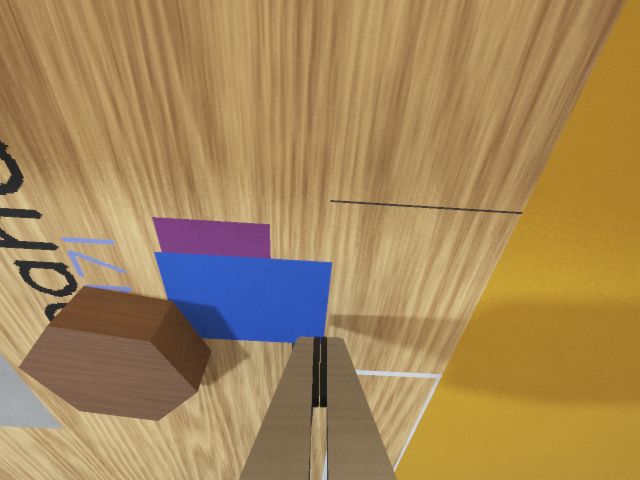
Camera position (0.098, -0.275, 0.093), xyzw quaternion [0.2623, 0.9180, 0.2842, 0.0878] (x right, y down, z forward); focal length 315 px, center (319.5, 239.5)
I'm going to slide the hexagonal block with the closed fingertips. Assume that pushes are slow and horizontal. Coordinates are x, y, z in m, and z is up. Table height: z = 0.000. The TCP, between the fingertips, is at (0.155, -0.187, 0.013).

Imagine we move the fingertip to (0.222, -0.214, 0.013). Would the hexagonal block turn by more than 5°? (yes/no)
no

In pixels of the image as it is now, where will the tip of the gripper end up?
(152, 360)

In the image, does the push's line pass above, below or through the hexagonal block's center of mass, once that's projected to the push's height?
Through it

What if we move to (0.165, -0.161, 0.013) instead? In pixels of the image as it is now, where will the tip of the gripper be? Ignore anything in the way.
(332, 381)

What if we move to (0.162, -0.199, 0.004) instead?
(291, 313)

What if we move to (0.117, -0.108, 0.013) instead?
(473, 405)
